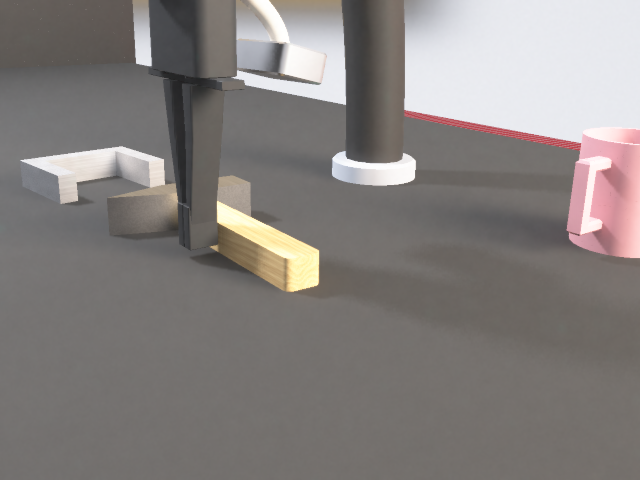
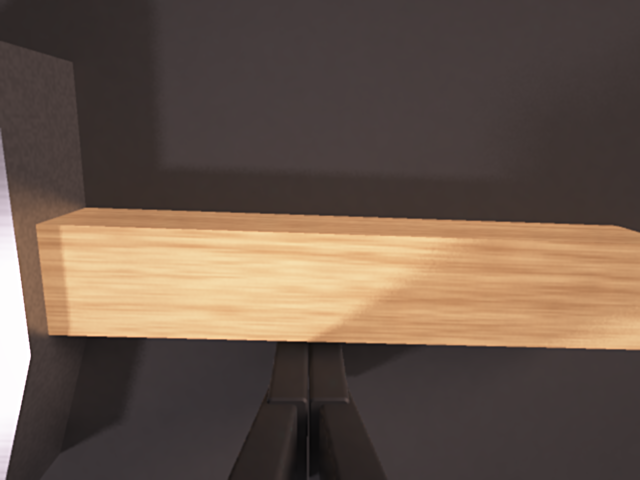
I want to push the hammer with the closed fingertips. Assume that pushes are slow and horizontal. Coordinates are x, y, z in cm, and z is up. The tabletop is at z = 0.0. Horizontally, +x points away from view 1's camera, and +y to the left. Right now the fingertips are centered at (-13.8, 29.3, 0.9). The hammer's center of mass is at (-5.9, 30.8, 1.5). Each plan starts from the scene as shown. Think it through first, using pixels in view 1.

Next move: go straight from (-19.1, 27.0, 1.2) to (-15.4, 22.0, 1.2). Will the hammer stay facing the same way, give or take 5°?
Center of mass: (195, 206)
Path: (219, 266) to (296, 249)
Looking along the push, its line passes 12.9 cm right of the center of mass.
Pushing on the right turns it counterclockwise.
Answer: No.

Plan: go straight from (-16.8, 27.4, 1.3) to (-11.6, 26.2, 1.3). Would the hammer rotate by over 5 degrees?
Center of mass: (195, 206)
Path: (218, 253) to (242, 230)
Looking along the push, its line passes 5.7 cm right of the center of mass.
Pushing on the right turns it counterclockwise.
Answer: Yes

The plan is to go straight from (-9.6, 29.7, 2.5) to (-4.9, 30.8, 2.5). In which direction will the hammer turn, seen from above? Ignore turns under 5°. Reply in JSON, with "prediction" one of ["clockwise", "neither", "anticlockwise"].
Center of mass: (195, 206)
Path: (200, 207) to (196, 191)
Looking along the push, its line passes 0.2 cm right of the center of mass.
That leaves almost no lever to turn it.
Answer: {"prediction": "neither"}

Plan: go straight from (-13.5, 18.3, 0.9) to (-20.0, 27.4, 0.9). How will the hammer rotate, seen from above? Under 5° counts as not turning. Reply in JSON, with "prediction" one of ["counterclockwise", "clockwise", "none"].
Center of mass: (195, 206)
Path: (346, 246) to (212, 275)
Looking along the push, its line passes 13.5 cm left of the center of mass.
Pushing on the left turns it clockwise.
Answer: {"prediction": "clockwise"}

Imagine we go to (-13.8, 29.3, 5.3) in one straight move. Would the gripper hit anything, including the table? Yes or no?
Path of the gripper's tip: (198, 244) to (196, 187)
Height above the table: 0.9 cm to 5.3 cm
Nothing is in the way.
Answer: No

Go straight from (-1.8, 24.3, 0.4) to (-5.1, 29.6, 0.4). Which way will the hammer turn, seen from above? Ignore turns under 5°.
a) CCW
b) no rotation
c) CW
Center of mass: (195, 206)
Path: (275, 207) to (211, 216)
Looking along the push, its line passes 0.1 cm right of the center of mass.
That leaves almost no lever to turn it.
Answer: b
